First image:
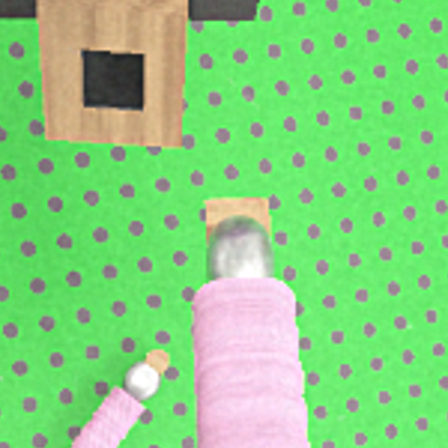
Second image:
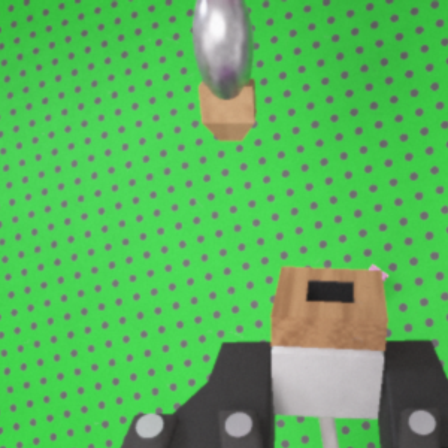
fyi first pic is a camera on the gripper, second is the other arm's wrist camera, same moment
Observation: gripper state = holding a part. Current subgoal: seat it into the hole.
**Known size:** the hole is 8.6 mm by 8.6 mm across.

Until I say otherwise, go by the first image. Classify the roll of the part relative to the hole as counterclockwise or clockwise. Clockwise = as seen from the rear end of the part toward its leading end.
counterclockwise
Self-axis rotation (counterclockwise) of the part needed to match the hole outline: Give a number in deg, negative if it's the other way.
-5
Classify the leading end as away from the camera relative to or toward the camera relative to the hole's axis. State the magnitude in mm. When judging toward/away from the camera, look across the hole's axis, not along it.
away, 0.6 mm
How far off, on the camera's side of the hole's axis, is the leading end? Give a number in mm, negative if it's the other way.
-0.6
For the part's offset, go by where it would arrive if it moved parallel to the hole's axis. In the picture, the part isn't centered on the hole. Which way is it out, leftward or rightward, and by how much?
Rightward, 17.4 mm
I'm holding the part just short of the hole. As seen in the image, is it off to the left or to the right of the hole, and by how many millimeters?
To the right, 17.4 mm
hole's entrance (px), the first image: (113, 81)
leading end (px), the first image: (235, 209)
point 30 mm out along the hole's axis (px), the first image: (104, 213)
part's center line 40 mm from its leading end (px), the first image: (251, 430)
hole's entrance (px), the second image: (330, 291)
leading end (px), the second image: (232, 138)
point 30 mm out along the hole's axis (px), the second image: (337, 125)
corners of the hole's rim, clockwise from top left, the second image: (309, 280), (352, 282), (353, 302), (306, 300)
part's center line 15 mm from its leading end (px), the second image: (223, 34)
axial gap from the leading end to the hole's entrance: 27.3 mm
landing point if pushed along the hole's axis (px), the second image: (240, 286)
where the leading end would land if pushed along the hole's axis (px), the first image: (231, 90)
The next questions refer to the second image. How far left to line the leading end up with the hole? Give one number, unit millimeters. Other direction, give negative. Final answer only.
-17.3
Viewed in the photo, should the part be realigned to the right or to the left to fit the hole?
Right
